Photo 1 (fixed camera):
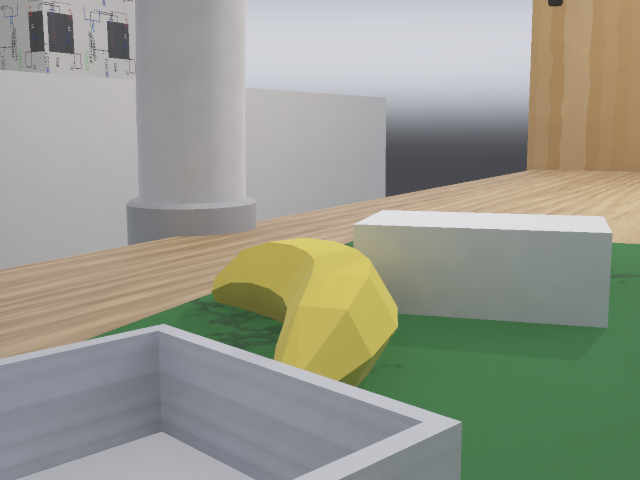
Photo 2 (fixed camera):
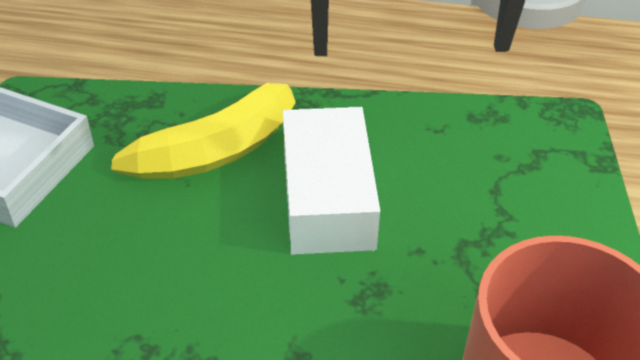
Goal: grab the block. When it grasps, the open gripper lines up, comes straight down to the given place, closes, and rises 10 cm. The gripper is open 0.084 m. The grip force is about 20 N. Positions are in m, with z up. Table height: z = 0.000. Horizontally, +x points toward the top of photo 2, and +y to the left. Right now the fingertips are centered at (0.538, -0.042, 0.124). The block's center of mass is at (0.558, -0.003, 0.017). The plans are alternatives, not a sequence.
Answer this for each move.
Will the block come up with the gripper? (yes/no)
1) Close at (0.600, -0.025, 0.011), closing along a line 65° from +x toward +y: no
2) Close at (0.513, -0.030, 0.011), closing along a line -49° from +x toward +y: no
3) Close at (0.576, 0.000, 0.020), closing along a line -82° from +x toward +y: yes
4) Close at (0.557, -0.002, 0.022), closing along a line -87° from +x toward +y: yes
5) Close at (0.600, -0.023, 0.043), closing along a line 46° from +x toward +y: no
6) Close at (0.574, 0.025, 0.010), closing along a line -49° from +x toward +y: no
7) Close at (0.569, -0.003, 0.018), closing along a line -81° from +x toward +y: yes
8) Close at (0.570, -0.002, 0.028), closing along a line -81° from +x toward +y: yes
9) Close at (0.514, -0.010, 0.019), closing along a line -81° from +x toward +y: yes
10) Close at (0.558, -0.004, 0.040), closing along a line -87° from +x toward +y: no
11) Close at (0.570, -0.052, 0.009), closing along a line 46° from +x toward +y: no
